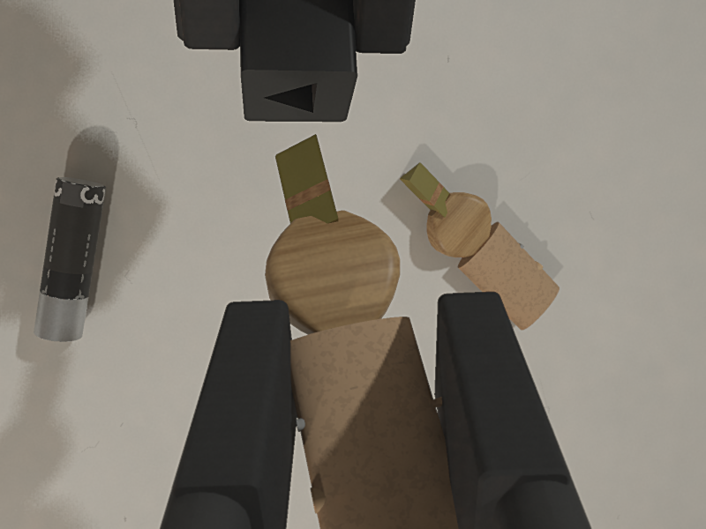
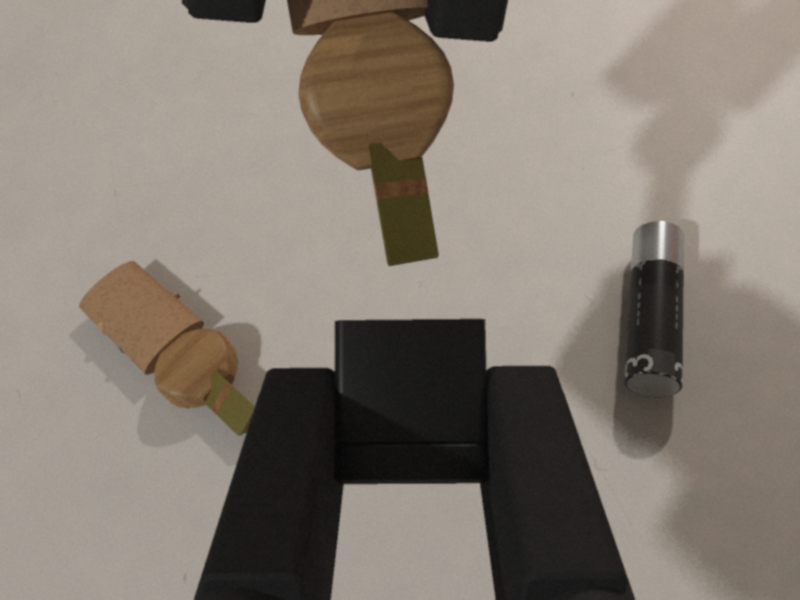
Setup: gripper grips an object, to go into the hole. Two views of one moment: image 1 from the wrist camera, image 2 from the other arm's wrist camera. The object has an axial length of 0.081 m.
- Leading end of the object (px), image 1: (302, 150)
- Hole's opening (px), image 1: (297, 98)
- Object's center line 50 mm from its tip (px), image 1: (359, 382)
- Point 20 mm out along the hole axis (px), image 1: (301, 188)
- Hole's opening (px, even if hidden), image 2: (409, 325)
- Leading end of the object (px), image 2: (405, 263)
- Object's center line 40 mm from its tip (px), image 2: (364, 24)
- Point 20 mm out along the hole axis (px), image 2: (408, 206)
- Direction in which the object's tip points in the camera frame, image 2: [0.17, 0.98, 0.06]
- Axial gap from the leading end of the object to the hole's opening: 10.7 mm
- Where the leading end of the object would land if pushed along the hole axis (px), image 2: (406, 326)
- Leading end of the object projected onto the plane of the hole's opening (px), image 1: (300, 103)
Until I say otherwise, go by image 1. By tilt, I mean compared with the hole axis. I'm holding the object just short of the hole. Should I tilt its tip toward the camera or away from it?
Toward the camera.
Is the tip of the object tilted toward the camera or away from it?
away
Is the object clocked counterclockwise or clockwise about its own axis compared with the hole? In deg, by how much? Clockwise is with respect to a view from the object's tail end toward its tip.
Counterclockwise, 3°
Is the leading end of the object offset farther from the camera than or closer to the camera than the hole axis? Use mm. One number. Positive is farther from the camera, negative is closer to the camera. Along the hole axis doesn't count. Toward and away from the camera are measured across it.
2.2
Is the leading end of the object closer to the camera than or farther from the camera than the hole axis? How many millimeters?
Farther, 2.2 mm
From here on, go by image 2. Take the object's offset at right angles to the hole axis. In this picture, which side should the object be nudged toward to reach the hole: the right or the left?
It should be nudged toward the right.
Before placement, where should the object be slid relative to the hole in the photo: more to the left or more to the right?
It should be slid more to the right.
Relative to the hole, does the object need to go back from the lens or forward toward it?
Forward toward the lens, 2.2 mm.
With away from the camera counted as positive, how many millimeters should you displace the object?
-2.2 mm
